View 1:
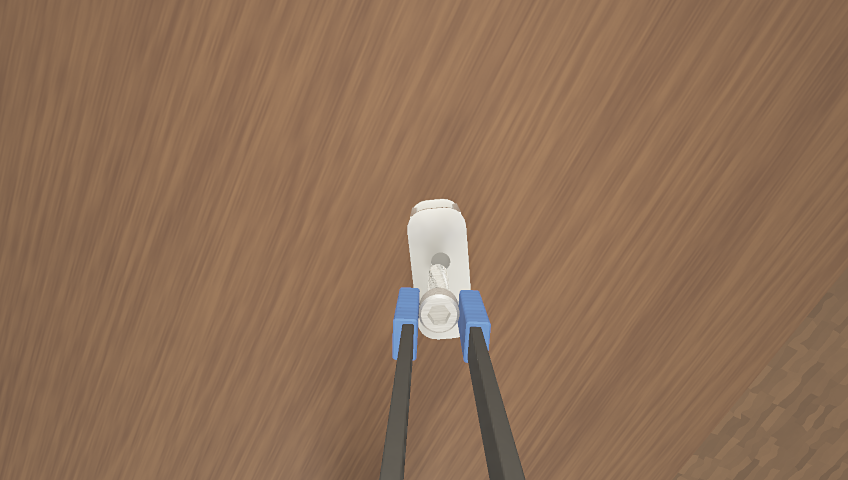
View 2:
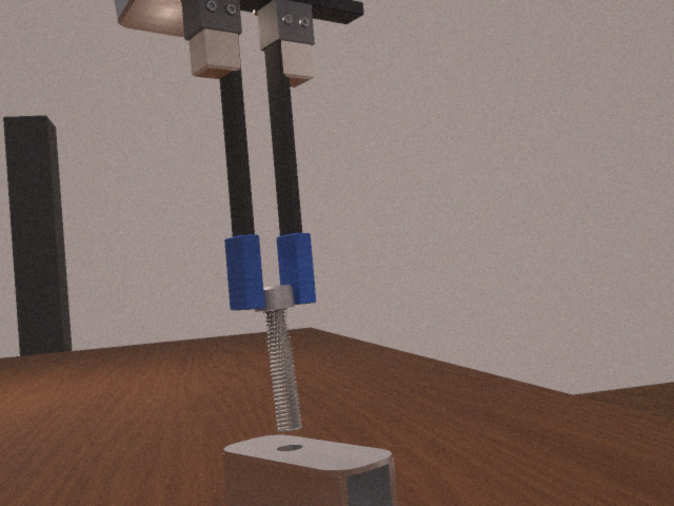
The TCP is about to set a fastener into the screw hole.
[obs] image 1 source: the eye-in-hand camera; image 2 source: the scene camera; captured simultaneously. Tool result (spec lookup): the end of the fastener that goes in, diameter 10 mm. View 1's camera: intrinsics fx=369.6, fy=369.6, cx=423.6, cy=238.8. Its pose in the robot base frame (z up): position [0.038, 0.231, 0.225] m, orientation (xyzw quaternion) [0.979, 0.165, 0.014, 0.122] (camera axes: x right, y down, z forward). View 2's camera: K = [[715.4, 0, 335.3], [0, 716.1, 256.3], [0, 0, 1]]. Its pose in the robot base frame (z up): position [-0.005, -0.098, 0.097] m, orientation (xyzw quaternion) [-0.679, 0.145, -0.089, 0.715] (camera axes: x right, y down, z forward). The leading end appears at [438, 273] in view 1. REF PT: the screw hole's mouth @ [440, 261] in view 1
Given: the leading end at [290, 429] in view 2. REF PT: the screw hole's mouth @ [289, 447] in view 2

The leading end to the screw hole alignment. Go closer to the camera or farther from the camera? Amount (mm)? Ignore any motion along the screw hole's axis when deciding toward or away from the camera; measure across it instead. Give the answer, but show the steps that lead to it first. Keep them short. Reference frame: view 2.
View 2: leading end at [290, 429], screw hole at [289, 447]
View 1: leading end at [438, 273], screw hole at [440, 261]
Let g be the gap along the axis, d the offset away from view 2's camera, and s the offset to the right in view 2
s ≈ 0.7 mm
In view 2 it looks 7.0 mm out along the axis: 0.98 g + 0.21 d = 7.0
In view 1 it looks 5.7 mm out along the axis: 0.3 g - 0.73 d + 0.61 s = 5.7
Solving: g = 8.0 mm, d = -3.9 mm
Answer: 3.9 mm farther
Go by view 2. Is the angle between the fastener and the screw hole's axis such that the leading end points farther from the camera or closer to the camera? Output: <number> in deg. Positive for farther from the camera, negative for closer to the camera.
-2
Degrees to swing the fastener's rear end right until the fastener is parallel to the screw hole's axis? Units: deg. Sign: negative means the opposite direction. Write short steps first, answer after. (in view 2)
Leading end at [290, 429]
50 mm back along its center line: [273, 299]
If it were straight, that would be at [279, 299]
The difference has a component of 5.5 px left
At about 2.58 px/mm, that's 5.5 / 2.58 = 2.1 mm
Its rear end leans asin(2.1 / 50) = 2° that way, so its leading end points right
Answer: +2
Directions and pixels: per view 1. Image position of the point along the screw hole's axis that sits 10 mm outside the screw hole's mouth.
[441, 267]
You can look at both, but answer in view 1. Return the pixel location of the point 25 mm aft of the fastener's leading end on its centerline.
[438, 288]
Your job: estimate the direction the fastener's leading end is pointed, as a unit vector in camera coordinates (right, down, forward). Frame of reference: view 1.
[0.03, -0.20, 0.98]
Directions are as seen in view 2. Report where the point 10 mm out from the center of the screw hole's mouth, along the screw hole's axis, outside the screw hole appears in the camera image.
[287, 422]
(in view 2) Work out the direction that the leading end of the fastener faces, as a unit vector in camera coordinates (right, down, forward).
[0.13, 0.99, -0.06]
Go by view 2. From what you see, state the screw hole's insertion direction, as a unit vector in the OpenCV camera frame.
[0.09, 1.00, -0.04]
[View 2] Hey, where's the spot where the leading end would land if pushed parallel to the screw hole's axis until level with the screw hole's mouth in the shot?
[291, 449]
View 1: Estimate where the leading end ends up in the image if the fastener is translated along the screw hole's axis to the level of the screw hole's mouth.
[437, 268]
